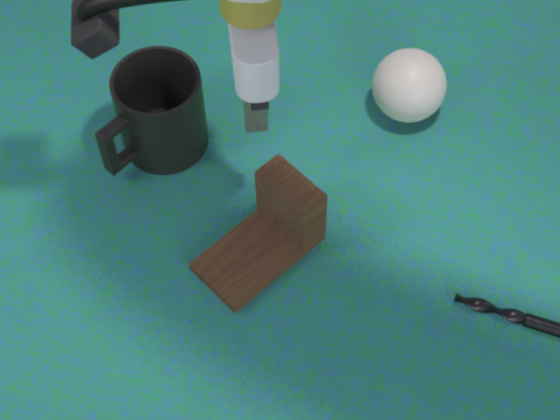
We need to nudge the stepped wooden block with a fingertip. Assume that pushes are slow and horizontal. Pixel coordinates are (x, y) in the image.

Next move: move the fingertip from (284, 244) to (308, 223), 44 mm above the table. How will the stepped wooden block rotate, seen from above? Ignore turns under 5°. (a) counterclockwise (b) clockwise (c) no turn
a
